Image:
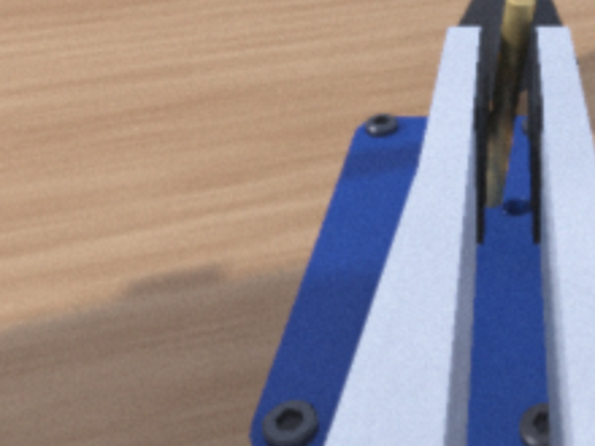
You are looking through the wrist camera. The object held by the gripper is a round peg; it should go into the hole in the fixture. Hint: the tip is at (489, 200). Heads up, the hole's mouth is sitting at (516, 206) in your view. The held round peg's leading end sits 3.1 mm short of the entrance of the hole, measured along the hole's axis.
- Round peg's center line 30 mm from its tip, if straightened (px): (486, 44)

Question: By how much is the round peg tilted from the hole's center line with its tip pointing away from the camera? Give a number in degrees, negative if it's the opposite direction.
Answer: 1
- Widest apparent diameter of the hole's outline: 28 px
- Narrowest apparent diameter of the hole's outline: 17 px

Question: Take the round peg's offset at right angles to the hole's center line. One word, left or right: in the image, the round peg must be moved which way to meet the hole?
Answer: right

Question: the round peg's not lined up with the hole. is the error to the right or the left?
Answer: to the left
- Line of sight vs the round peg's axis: 53 degrees
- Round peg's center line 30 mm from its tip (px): (513, 46)
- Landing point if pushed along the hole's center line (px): (490, 215)
